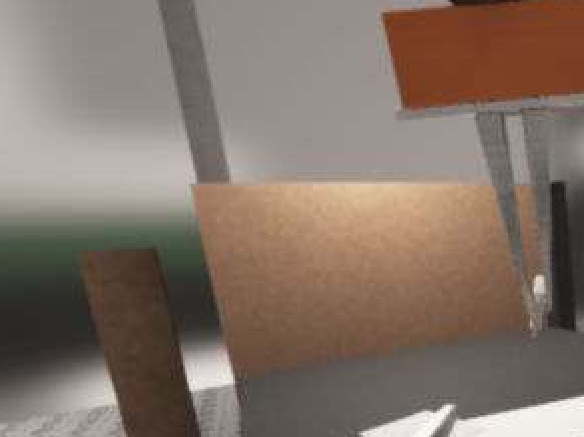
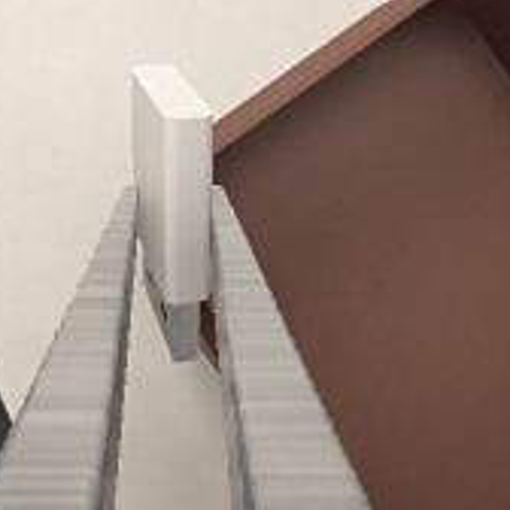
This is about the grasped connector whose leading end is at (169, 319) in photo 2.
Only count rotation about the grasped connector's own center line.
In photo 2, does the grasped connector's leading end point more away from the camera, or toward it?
away
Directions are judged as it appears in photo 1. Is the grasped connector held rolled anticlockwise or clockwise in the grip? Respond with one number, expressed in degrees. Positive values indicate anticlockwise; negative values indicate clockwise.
-14
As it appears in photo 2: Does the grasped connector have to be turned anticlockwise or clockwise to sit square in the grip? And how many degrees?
14° clockwise
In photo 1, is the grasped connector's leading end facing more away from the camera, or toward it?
toward
